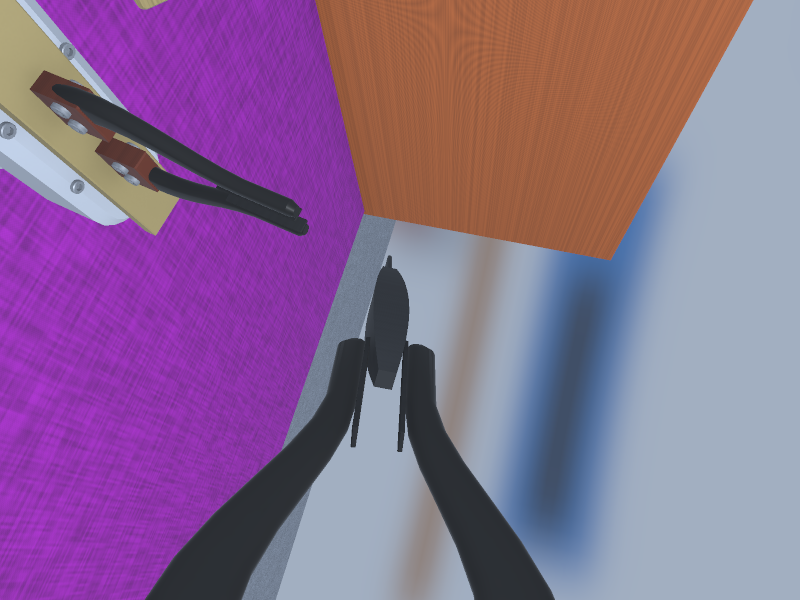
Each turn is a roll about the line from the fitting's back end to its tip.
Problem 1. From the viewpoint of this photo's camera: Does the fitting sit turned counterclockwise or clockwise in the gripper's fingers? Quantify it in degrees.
9 deg clockwise
